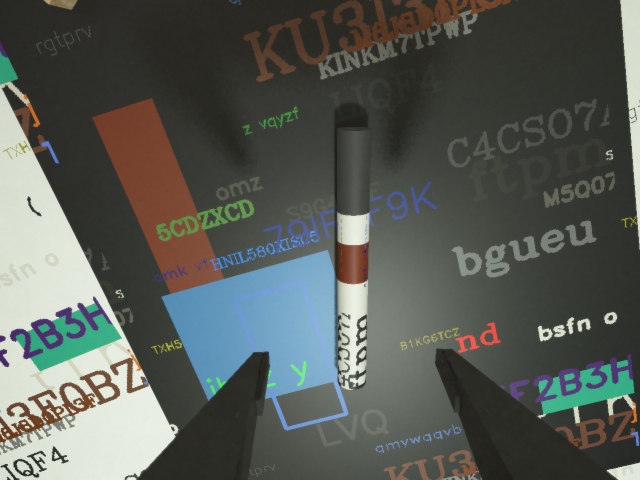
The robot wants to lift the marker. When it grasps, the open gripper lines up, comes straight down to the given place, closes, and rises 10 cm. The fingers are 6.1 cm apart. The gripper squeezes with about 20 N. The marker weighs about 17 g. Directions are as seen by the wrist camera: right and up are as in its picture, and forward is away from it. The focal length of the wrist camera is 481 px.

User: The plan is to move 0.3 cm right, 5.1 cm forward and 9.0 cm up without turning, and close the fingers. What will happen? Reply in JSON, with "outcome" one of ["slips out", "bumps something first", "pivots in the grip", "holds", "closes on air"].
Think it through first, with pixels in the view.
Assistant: Open fingertips: [287, 141] and [415, 139]
Their height above the table: 0.7 cm
Way in: clear.
The fingers overlap it by 0.9 cm from their tips.
Width at the pads: 1.5 cm
Once gripped, the pads press on it head-on.
Weight: about 17 g
Center of mass: [352, 266], 6.4 cm horizontally from the middle of where it's gripped
The pads can hold that.
Answer: {"outcome": "holds"}

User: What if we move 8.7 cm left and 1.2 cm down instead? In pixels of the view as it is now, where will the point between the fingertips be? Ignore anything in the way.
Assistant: [114, 390]
